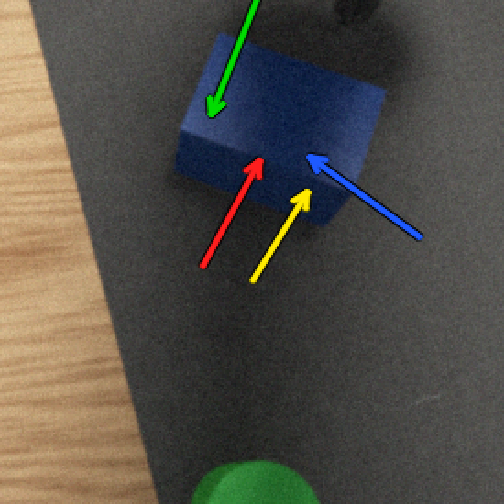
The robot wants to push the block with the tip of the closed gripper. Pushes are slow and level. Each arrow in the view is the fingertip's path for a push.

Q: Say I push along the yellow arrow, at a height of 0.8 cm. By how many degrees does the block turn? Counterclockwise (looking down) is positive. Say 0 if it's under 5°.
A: 26
